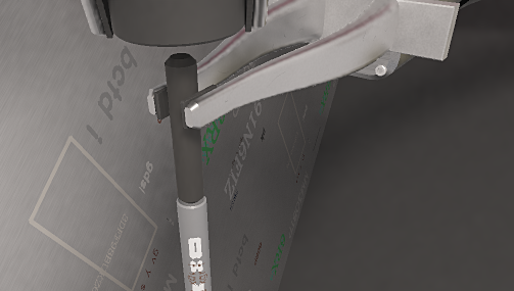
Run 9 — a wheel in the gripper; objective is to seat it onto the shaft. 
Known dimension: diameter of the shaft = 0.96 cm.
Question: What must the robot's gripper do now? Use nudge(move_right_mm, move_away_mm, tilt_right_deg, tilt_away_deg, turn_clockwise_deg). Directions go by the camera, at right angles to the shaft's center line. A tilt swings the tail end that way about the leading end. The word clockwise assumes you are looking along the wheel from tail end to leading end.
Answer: nudge(-0.4, -3.0, 0, 0, 0)

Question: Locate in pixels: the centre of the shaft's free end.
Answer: [180, 56]

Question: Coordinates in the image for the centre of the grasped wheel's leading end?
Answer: [179, 27]

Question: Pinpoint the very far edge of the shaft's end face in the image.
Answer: [179, 52]

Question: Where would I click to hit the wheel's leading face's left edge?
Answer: [113, 31]

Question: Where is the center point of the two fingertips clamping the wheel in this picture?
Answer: [179, 24]

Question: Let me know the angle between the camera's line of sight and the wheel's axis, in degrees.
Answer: 75.8°

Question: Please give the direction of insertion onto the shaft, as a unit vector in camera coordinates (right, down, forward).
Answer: [0.03, 0.78, 0.62]

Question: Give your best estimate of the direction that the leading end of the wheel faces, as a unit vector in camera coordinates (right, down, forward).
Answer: [0.03, 0.78, 0.62]

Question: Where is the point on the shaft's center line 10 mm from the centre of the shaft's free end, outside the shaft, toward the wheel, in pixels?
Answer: [177, 19]

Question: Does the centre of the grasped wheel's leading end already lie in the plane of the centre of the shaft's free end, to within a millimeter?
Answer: No

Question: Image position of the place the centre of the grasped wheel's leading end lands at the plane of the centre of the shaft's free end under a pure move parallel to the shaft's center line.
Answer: [181, 52]

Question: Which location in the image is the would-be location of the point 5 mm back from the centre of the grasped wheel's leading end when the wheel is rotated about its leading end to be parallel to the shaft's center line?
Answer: [177, 9]
